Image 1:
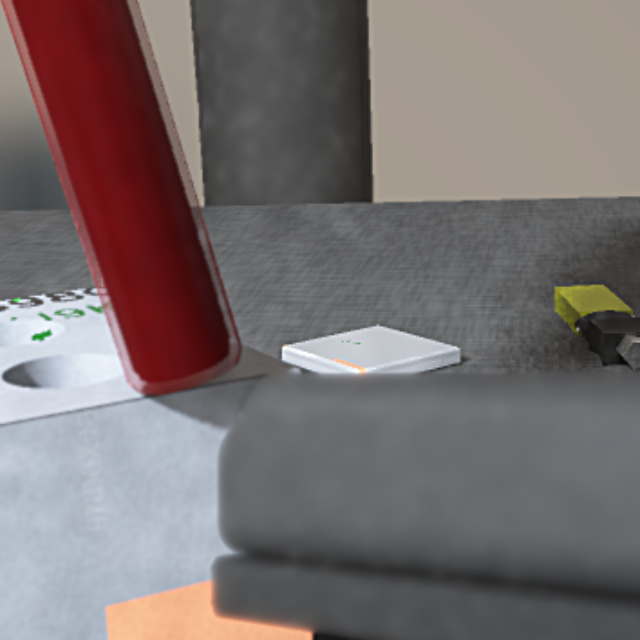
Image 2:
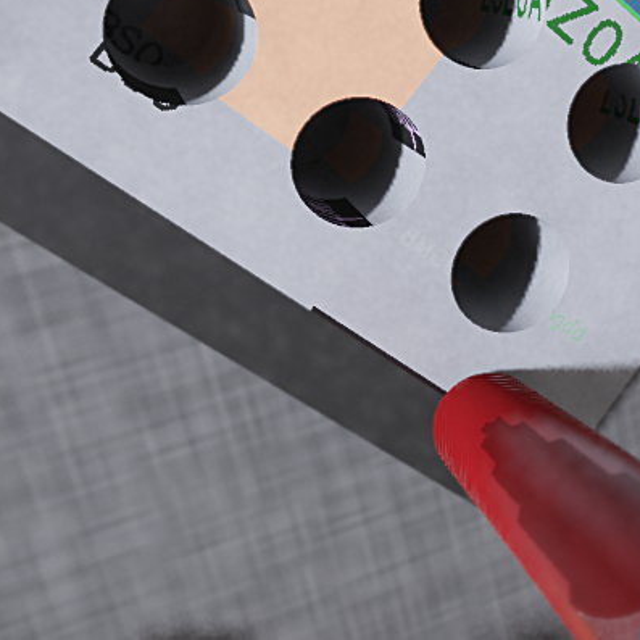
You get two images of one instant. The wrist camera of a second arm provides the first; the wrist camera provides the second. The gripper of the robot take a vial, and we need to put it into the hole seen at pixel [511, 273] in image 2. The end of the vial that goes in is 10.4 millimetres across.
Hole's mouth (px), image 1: (65, 370)
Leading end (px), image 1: (187, 373)
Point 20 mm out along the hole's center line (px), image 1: (45, 155)
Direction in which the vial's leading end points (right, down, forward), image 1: [0.29, 0.92, 0.27]
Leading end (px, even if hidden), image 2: (486, 424)
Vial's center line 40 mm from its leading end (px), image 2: (598, 530)
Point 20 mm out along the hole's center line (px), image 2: (588, 333)
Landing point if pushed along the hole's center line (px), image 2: (481, 419)
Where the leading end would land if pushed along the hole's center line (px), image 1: (188, 390)

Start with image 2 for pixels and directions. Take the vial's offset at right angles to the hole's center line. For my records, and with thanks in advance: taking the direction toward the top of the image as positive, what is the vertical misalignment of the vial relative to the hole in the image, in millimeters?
-14 mm

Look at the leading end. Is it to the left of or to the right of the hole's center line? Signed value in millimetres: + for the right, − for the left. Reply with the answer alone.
-3

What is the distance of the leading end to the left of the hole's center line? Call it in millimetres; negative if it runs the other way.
3

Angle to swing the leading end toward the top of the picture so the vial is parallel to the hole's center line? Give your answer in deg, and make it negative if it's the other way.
12

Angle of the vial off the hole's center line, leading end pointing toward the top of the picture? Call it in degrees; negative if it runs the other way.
-12

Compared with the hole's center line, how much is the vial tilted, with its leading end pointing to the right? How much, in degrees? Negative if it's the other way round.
6
